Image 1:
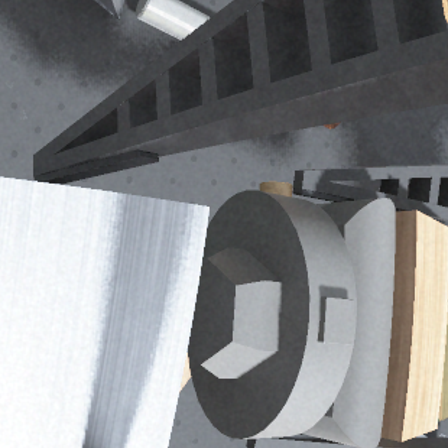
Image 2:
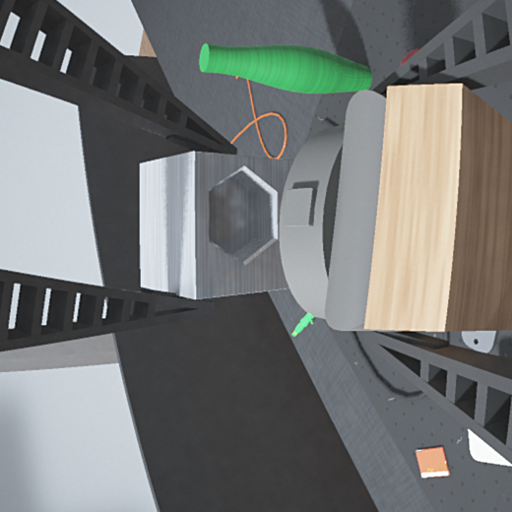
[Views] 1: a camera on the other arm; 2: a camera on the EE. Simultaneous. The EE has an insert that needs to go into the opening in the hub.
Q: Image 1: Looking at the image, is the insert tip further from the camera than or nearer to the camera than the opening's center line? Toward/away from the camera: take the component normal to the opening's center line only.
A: further
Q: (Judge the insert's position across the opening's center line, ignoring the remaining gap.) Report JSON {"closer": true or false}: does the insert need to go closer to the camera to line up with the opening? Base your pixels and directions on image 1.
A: {"closer": true}
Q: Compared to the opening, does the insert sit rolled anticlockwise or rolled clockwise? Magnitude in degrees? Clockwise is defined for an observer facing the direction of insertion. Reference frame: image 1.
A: clockwise, 10 degrees
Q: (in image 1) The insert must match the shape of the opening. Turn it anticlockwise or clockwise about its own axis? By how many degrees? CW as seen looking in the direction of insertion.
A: anticlockwise, 10 degrees
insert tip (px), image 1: (204, 311)
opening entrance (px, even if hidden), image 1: (132, 300)
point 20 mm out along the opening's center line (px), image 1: (209, 306)
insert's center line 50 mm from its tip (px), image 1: (345, 321)
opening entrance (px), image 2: (244, 215)
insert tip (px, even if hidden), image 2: (307, 222)
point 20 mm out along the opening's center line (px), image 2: (283, 214)
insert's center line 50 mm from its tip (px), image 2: (445, 221)
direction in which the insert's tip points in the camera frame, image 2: [-0.65, -0.01, 0.76]
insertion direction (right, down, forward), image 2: [-0.65, -0.01, 0.76]
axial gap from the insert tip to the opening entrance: 2.4 cm
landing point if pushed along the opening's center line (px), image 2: (259, 222)
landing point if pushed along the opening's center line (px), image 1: (114, 305)
